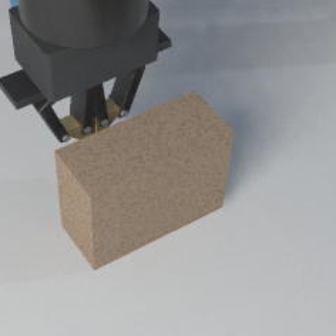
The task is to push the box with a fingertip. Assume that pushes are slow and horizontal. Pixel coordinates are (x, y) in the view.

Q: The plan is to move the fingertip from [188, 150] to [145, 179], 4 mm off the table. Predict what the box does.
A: It slides along with almost no turn.
